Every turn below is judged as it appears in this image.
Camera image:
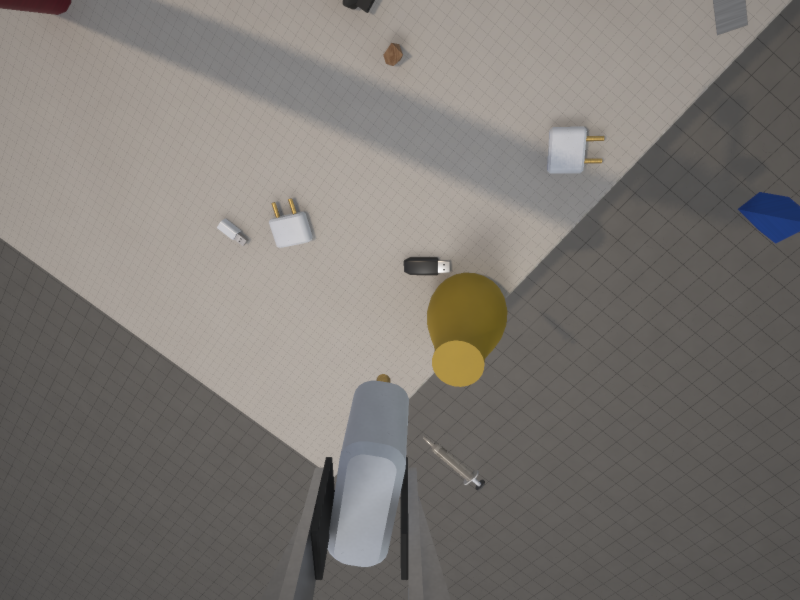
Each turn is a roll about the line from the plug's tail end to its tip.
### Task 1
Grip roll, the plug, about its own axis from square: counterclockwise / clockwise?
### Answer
clockwise
